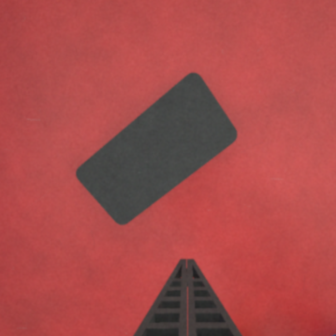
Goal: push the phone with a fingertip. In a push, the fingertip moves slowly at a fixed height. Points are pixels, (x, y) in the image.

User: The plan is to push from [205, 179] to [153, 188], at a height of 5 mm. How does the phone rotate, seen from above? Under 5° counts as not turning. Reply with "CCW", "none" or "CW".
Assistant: CW
